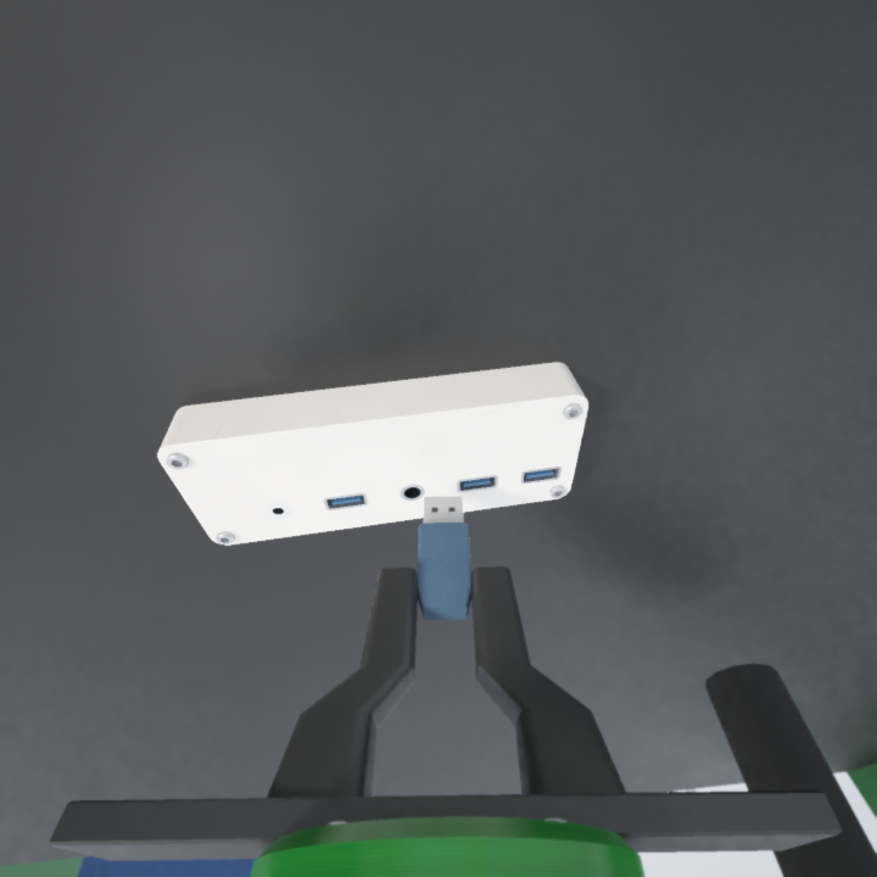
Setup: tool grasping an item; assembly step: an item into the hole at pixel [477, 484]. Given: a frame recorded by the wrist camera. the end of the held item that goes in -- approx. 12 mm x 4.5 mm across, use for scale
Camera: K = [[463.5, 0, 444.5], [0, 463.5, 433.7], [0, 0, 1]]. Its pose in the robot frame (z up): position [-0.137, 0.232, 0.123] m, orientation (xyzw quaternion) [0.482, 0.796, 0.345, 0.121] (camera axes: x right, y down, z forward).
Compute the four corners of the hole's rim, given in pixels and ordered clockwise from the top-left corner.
(459, 481), (495, 476), (494, 486), (459, 491)
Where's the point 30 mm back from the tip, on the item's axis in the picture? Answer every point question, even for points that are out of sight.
(444, 584)
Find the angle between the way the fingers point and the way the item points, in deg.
3°
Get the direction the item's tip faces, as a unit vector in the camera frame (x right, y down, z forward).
[-0.02, -0.64, 0.77]
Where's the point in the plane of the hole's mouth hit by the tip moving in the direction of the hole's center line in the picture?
(438, 474)
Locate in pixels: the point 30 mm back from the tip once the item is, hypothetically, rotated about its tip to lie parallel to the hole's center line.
(458, 586)
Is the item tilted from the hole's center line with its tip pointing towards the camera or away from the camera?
Away
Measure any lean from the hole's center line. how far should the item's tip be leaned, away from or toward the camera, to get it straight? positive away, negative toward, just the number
-4°
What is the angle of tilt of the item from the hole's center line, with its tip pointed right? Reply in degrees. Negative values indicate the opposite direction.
7
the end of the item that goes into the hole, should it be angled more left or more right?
left
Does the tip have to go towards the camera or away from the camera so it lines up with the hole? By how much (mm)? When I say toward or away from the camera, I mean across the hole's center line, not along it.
Away, 8.8 mm
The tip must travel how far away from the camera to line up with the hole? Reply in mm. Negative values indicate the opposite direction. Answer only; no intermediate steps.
8.8
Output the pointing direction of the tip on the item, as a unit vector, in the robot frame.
[-0.02, 0.13, -0.99]
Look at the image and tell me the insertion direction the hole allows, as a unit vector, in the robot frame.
[0.00, 0.00, -1.00]
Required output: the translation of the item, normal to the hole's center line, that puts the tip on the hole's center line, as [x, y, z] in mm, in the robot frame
[-1.2, 15.1, 0.0]
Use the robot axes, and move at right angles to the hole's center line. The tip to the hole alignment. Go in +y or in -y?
+y
